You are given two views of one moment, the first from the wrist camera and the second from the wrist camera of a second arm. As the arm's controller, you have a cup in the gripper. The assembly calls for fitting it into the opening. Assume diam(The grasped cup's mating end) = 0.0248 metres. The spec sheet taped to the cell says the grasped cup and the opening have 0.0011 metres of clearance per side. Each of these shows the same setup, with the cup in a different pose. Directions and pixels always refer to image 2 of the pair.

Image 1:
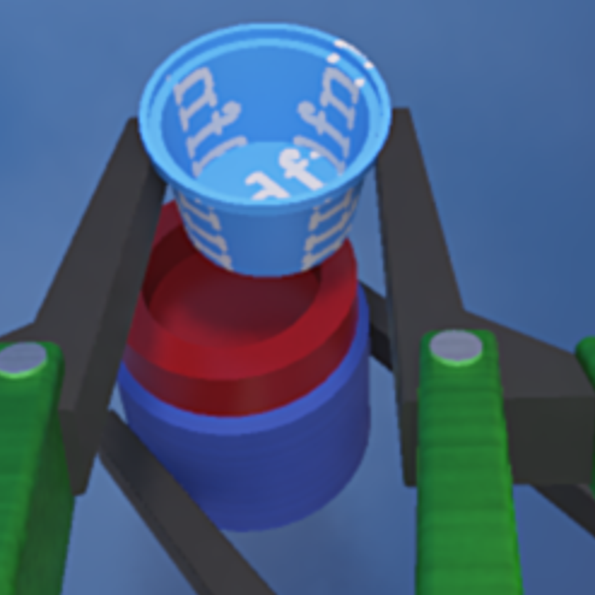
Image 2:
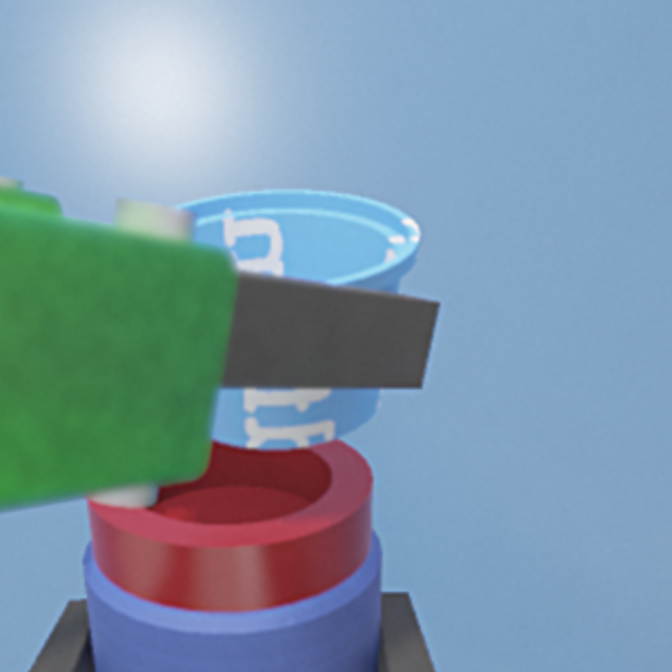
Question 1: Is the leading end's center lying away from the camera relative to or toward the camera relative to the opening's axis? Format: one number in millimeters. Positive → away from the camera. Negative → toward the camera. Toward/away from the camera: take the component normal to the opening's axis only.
-2.0

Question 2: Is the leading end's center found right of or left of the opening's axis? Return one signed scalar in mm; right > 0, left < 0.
6.6

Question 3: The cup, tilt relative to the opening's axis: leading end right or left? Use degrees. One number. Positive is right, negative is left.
1.4
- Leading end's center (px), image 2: (279, 398)
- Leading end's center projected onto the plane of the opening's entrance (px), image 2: (281, 481)

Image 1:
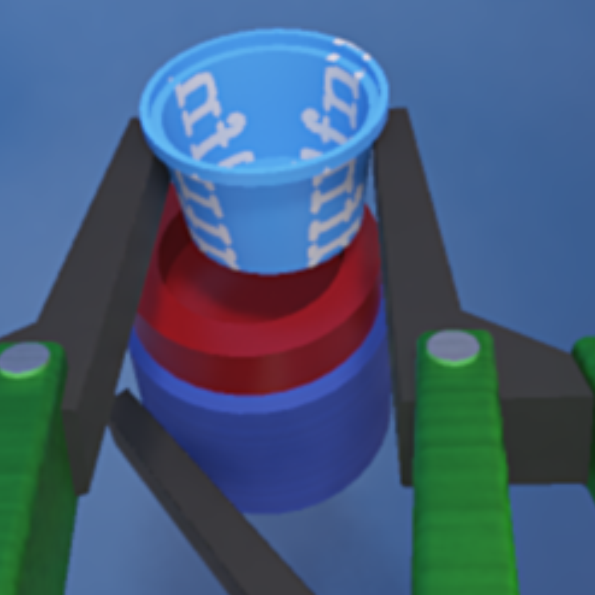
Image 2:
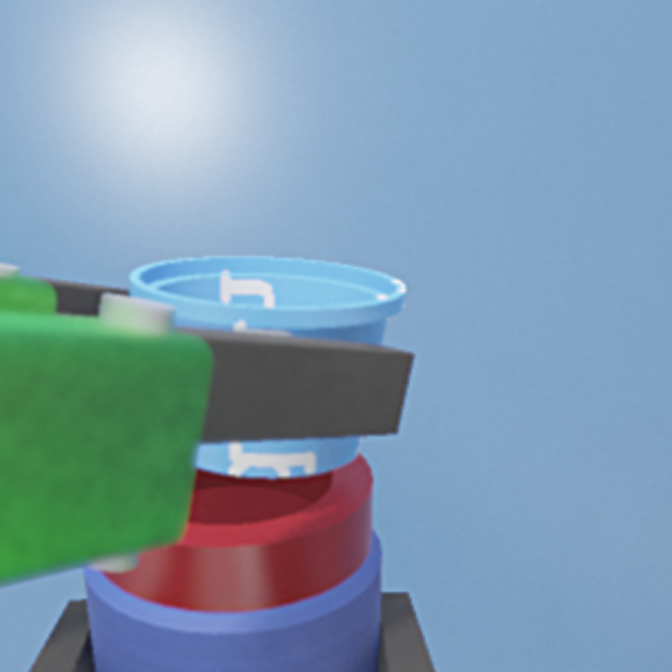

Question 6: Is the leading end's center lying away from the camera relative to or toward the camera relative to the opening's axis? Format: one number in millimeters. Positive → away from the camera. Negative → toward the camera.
-0.9

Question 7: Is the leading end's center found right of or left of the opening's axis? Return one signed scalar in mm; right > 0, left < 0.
4.4

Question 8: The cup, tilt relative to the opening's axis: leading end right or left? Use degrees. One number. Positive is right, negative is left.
-3.4
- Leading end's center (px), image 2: (262, 442)
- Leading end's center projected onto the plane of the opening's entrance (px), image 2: (263, 478)

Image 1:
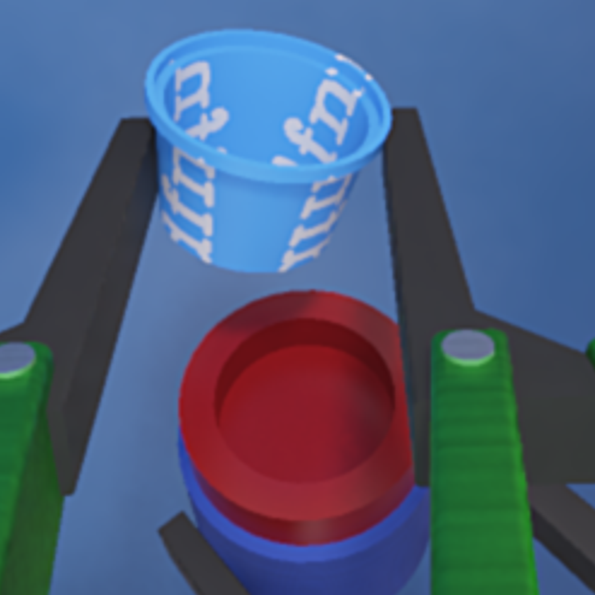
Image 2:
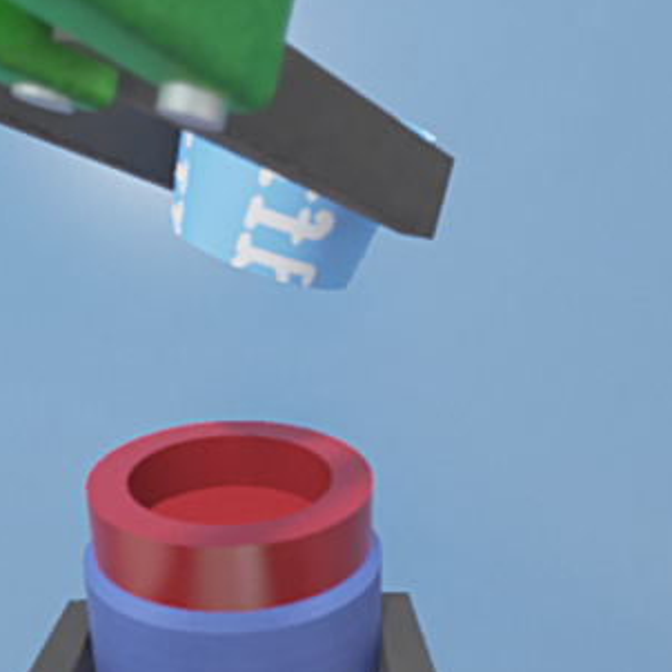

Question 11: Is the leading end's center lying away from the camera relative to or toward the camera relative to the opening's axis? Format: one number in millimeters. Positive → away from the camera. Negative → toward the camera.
16.4

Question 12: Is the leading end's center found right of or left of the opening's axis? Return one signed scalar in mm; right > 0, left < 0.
5.2

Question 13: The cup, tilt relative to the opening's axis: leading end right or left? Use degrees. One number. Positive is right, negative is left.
-19.2
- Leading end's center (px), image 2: (261, 252)
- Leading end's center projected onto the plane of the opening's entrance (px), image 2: (266, 425)

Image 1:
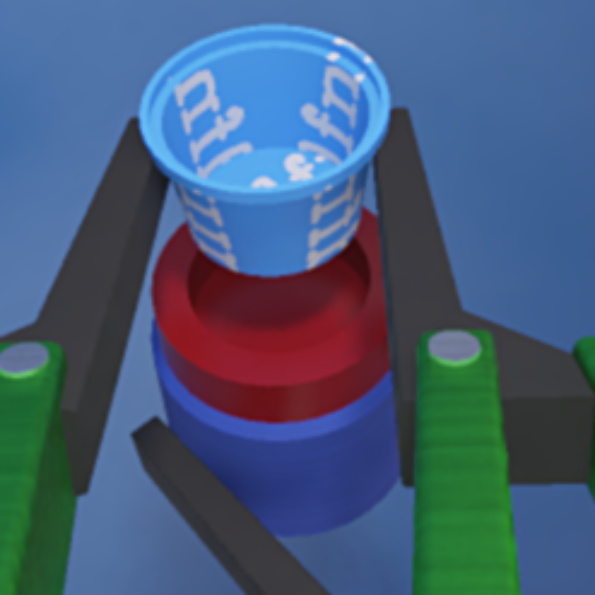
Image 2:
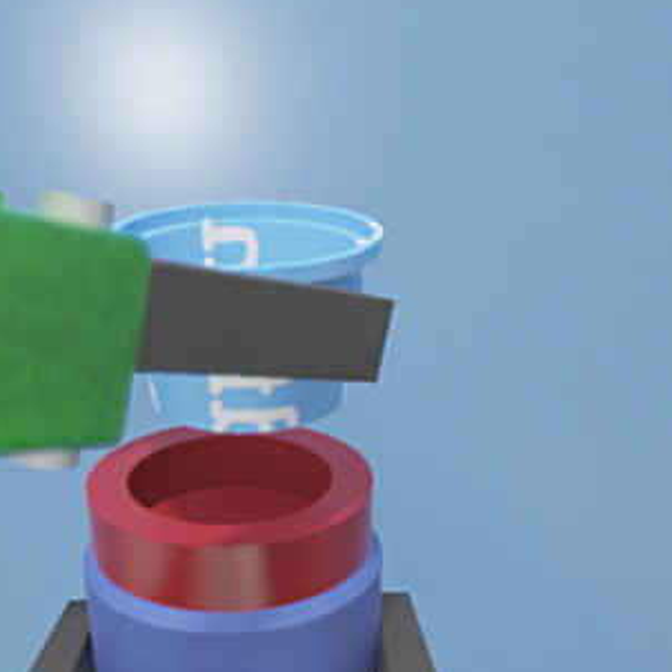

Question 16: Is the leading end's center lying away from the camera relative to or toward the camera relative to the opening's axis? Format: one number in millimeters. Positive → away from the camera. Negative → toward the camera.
3.1

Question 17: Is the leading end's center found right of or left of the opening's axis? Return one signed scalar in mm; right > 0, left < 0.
2.9

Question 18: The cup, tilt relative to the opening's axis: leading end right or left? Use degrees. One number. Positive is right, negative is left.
0.0
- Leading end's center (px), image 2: (249, 393)
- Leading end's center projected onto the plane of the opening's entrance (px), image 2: (251, 465)

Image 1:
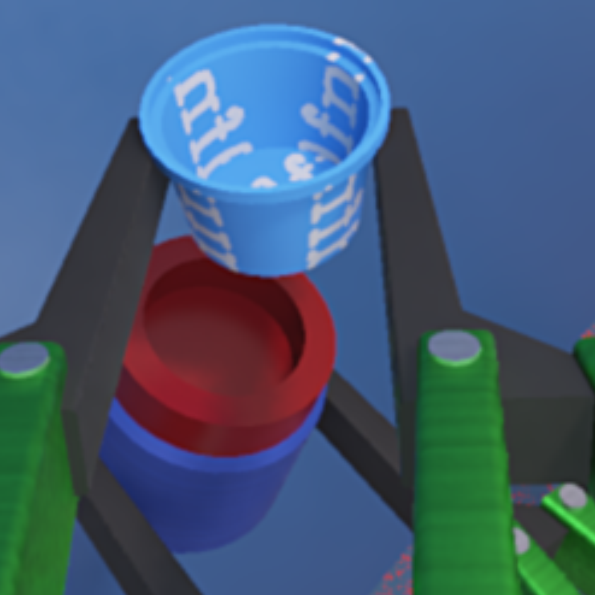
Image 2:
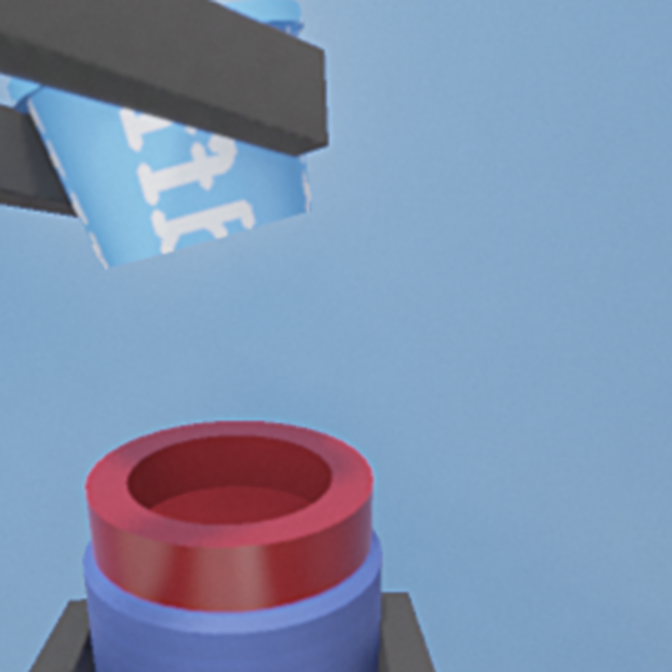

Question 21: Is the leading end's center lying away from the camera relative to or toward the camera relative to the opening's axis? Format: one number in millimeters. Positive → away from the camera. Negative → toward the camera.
-1.5

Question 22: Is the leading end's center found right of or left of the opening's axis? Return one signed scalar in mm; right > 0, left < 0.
-1.4

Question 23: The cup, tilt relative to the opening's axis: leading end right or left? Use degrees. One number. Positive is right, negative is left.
13.4
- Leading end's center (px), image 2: (207, 239)
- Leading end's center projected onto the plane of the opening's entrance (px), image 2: (219, 481)

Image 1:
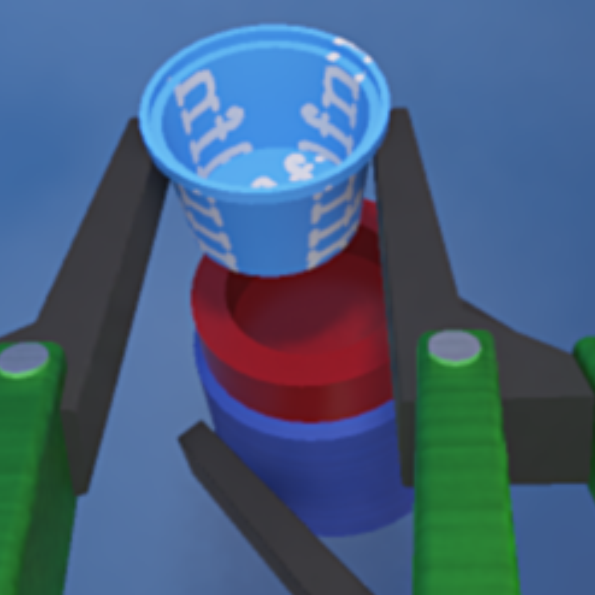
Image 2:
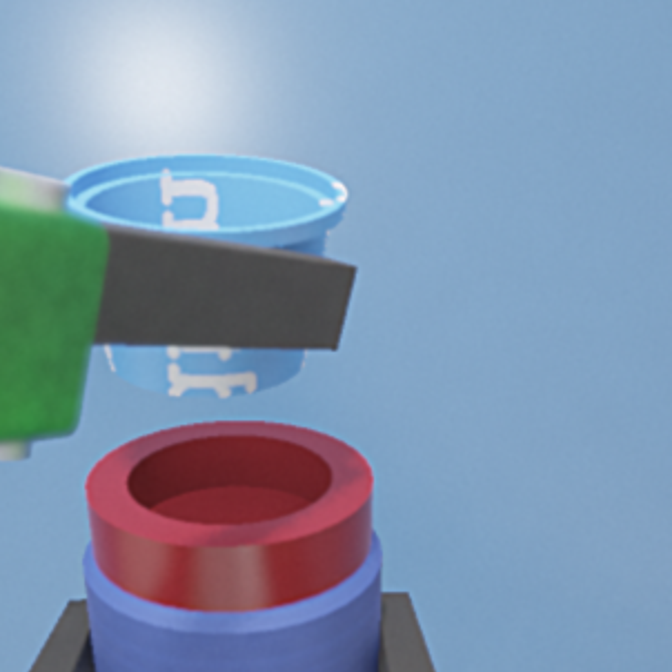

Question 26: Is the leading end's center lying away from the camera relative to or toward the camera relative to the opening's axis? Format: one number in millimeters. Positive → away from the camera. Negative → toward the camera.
3.3

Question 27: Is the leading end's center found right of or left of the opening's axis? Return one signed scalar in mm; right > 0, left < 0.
-2.1

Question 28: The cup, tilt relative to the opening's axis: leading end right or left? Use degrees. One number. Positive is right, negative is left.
-1.9
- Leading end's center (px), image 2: (207, 355)
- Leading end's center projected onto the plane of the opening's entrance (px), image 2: (213, 466)
